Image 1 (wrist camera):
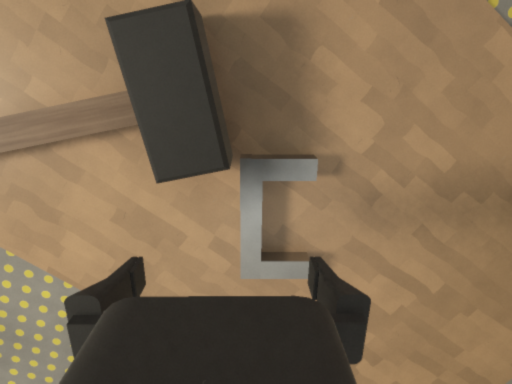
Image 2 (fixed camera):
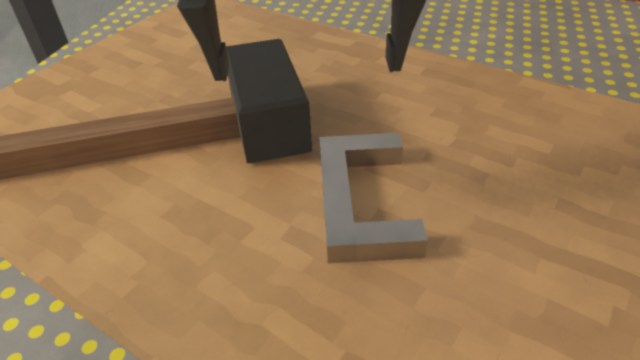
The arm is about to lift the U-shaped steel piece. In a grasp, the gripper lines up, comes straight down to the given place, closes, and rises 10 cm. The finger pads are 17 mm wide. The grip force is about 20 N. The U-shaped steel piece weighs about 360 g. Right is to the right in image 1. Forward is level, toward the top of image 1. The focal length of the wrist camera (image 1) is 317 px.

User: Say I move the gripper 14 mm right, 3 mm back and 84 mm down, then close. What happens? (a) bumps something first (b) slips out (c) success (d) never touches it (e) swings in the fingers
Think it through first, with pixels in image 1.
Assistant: Open fingertips: (196, 213) and (307, 213)
Their height above the table: 10 mm
Way in: clear.
The fingers overlap it by 6 mm from their tips.
Width at the pads: 16 mm
Once gripped, the pads press on it head-on.
Weight: about 360 g
Center of mass: (266, 218), 14 mm horizontally from the middle of where it's gripped
The pads can hold that.
Answer: c
